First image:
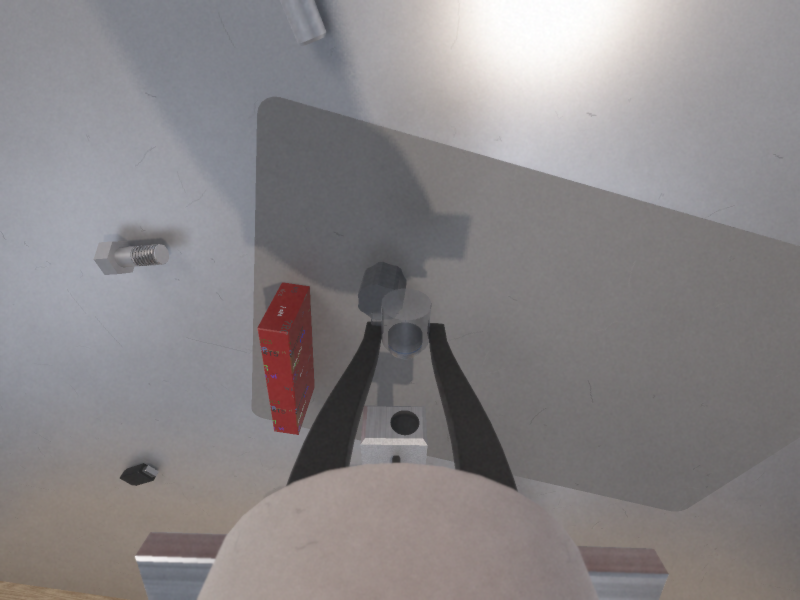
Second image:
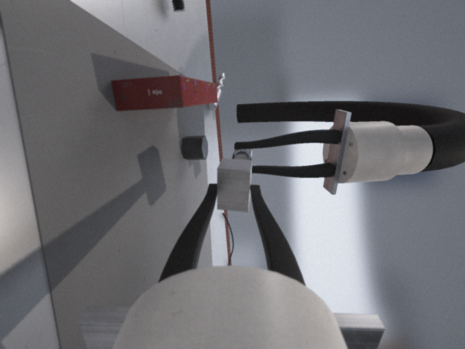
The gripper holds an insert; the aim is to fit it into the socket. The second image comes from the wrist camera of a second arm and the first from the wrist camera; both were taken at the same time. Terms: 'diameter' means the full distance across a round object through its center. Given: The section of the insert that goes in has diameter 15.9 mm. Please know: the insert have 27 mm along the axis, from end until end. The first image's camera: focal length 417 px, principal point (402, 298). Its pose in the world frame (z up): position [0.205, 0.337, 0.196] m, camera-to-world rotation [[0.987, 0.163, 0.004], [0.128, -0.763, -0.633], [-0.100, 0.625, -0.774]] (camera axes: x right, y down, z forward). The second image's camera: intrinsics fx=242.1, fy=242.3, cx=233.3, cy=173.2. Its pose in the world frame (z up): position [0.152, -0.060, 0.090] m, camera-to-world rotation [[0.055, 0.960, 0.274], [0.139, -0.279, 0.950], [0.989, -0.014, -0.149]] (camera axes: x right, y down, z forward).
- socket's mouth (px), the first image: (404, 422)
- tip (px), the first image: (404, 347)
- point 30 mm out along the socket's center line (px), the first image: (406, 387)
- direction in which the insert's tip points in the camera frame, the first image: [-0.02, 0.78, 0.62]
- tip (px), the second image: (241, 160)
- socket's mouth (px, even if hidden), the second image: (236, 183)
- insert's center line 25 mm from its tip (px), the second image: (243, 153)
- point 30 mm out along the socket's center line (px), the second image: (240, 170)
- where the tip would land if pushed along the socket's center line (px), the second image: (235, 182)
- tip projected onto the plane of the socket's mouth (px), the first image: (402, 419)

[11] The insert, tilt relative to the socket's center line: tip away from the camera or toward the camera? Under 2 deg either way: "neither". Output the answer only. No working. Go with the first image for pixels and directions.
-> neither

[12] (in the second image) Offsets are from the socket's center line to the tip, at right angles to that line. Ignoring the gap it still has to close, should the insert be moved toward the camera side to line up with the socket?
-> No

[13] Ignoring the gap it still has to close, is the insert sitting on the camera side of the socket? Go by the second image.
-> Yes
